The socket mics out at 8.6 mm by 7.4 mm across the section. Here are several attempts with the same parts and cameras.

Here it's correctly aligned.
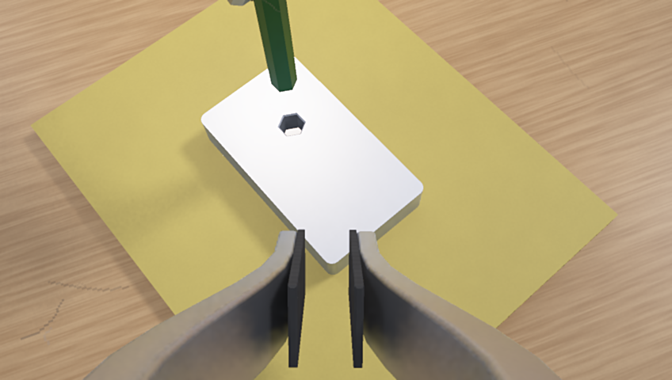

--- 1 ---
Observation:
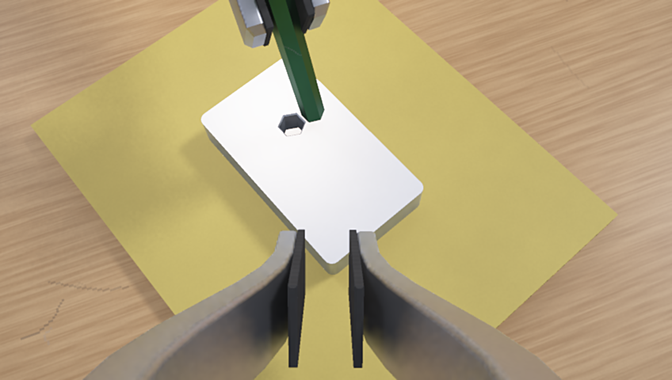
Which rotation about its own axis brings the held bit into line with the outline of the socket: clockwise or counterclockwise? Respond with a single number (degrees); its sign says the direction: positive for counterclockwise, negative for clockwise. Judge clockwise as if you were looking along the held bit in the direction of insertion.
0
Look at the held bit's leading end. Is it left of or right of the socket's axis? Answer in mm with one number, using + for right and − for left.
7.5
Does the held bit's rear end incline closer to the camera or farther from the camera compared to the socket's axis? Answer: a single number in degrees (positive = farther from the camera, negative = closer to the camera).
1
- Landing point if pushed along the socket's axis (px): (313, 118)
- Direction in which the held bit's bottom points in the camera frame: [0.13, 0.40, 0.91]

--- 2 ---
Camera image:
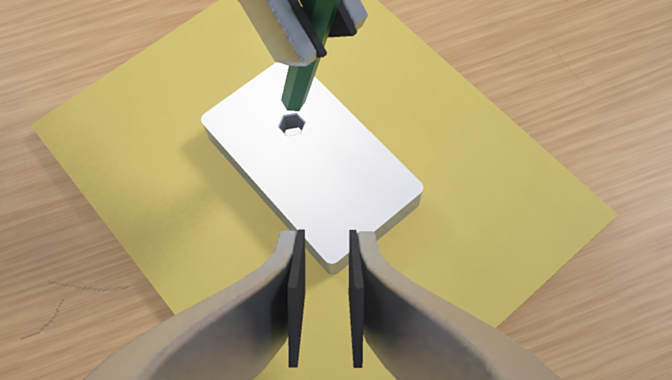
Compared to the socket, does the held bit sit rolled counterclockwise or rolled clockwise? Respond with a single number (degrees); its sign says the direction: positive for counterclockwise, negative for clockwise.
-10
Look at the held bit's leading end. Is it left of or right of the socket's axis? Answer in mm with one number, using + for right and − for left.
1.7
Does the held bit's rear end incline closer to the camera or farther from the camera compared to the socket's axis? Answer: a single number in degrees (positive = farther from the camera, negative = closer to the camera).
-12
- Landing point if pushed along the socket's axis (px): (296, 121)
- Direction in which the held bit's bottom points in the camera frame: [-0.16, 0.21, 0.96]

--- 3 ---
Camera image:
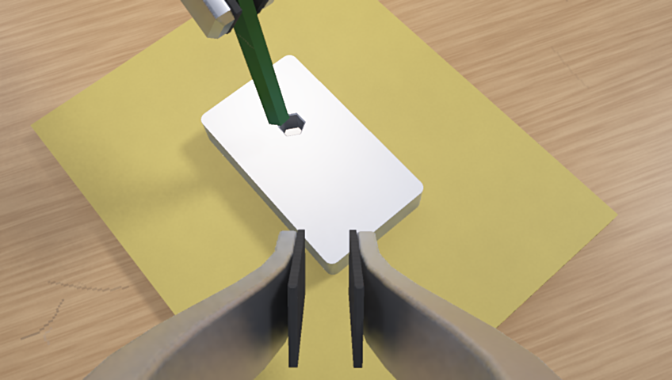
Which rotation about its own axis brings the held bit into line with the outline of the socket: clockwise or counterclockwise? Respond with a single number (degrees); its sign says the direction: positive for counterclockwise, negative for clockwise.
24
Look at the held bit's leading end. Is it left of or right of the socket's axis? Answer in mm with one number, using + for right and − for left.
-3.9
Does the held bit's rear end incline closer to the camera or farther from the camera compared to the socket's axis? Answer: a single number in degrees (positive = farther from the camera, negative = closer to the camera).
8
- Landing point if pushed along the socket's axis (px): (281, 131)
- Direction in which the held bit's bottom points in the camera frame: [0.13, 0.49, 0.86]

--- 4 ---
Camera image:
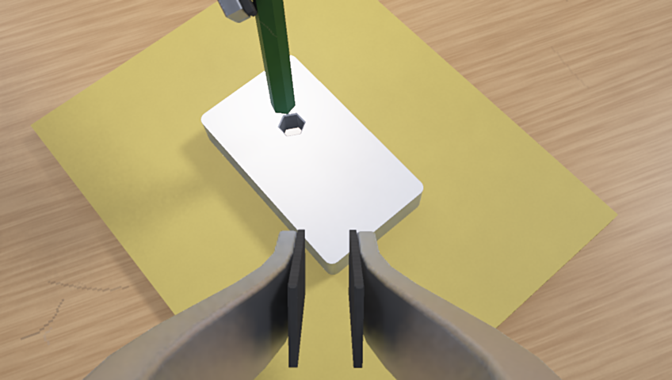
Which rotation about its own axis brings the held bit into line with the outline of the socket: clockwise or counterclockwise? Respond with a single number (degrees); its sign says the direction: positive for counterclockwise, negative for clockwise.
17
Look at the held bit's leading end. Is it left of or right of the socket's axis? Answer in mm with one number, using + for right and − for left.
-1.6
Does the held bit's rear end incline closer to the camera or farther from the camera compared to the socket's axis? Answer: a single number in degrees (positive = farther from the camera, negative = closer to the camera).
4
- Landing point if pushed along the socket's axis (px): (287, 127)
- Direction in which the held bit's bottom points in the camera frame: [0.02, 0.46, 0.89]

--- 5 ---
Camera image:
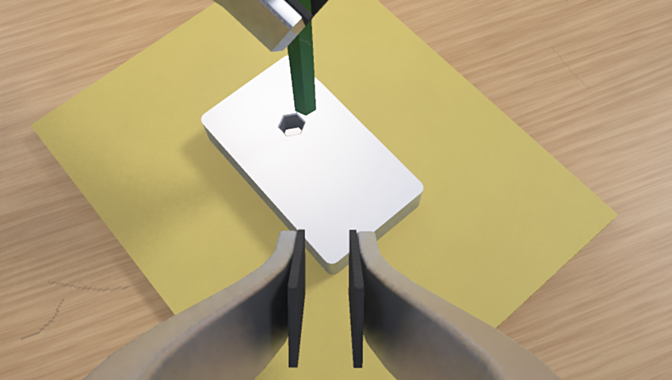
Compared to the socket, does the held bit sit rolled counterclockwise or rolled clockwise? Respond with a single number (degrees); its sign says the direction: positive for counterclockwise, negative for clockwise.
23
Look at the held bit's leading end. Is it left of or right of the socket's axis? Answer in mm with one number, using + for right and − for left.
5.2
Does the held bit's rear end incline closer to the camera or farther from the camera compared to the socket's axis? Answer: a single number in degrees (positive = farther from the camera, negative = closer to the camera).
-2
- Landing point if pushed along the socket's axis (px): (307, 121)
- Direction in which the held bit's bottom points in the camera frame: [0.00, 0.37, 0.93]

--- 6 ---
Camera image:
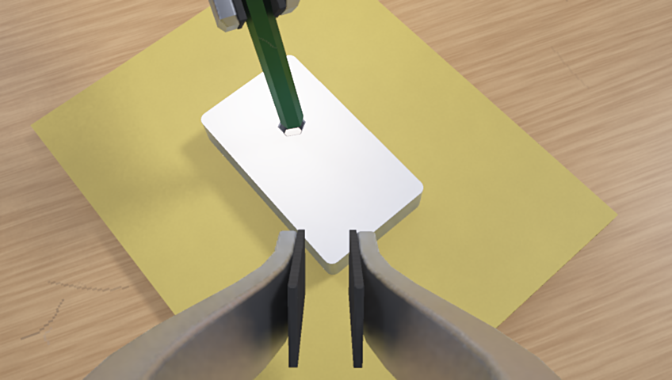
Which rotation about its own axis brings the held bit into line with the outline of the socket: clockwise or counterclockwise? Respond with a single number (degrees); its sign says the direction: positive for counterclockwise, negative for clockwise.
-4
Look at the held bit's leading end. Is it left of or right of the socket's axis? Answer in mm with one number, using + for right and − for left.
0.4
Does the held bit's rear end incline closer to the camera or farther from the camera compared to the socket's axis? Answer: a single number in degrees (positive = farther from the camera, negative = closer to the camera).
9
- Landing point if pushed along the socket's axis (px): (293, 128)
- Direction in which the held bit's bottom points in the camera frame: [0.14, 0.52, 0.84]

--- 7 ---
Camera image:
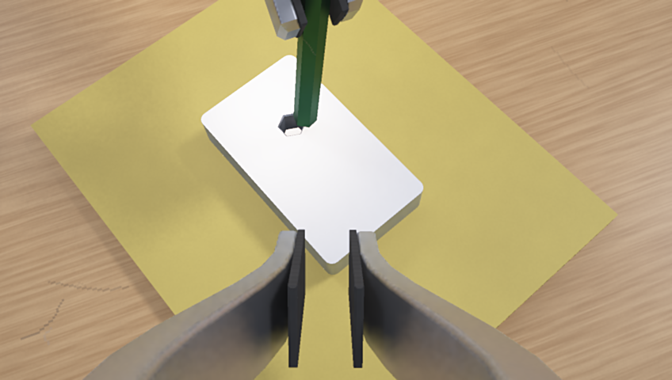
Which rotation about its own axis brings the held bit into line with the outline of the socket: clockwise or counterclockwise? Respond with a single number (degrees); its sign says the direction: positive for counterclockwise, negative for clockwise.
20
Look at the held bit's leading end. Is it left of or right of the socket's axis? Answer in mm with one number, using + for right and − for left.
4.6
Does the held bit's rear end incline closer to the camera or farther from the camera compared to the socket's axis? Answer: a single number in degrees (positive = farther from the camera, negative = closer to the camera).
4
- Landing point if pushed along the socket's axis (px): (305, 122)
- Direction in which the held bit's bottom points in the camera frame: [-0.09, 0.48, 0.87]
